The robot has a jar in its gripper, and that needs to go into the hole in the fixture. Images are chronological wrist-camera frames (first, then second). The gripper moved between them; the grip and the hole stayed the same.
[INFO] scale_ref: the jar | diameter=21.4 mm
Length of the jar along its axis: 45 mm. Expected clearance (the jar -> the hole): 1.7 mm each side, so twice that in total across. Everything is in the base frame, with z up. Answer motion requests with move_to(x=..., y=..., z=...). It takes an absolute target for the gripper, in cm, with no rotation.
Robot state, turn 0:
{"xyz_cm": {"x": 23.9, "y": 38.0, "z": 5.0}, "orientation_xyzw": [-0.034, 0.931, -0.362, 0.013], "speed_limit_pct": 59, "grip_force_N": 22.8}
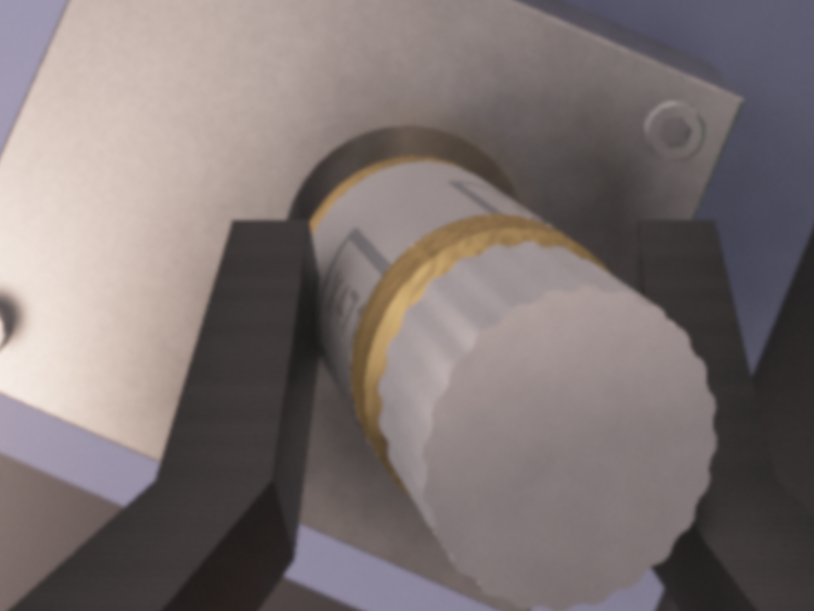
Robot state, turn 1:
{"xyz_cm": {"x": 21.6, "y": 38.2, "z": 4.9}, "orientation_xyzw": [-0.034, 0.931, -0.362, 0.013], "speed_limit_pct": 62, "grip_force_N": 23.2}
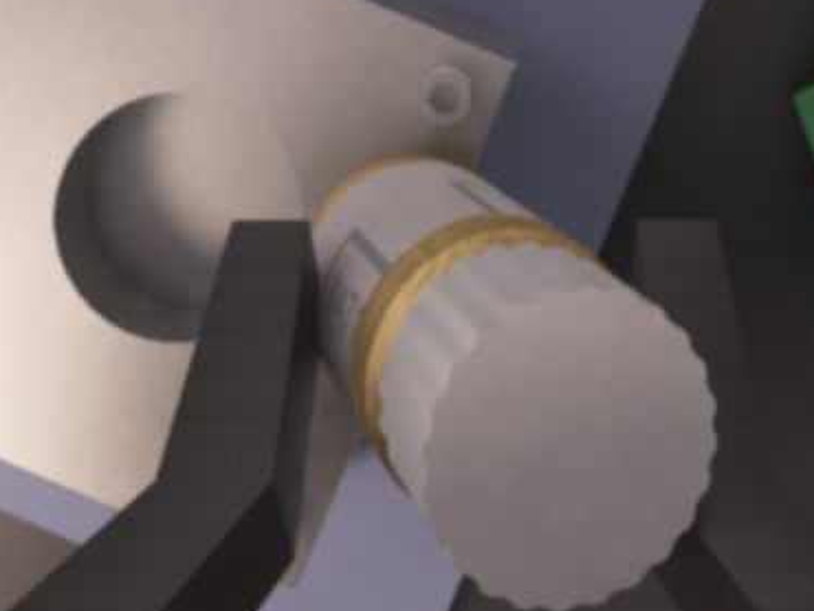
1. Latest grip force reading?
23.2 N

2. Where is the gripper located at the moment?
{"x": 21.6, "y": 38.2, "z": 4.9}
